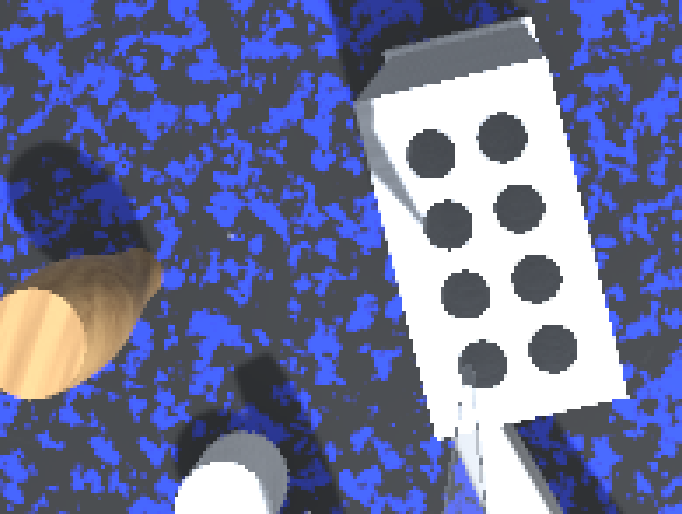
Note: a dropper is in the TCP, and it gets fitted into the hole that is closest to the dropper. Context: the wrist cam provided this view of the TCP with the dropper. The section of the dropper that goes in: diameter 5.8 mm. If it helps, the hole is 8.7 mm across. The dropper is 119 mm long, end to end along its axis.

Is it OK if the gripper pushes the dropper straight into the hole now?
Yes. It's lined up and straight, so guide it straight in.

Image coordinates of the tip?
(468, 367)

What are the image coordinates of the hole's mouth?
(465, 295)

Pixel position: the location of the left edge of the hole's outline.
(439, 294)

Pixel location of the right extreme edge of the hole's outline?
(491, 296)

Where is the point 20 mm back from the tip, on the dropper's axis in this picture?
(466, 438)

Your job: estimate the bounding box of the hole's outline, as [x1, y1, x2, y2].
[439, 270, 491, 320]

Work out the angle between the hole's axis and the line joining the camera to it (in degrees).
20°

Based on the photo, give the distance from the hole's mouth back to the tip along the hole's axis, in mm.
31.0 mm

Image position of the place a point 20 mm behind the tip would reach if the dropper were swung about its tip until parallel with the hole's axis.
(466, 438)

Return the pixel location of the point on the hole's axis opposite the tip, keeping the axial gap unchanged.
(462, 373)

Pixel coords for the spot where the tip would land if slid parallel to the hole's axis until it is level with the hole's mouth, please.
(470, 290)

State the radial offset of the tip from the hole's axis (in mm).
1.2 mm
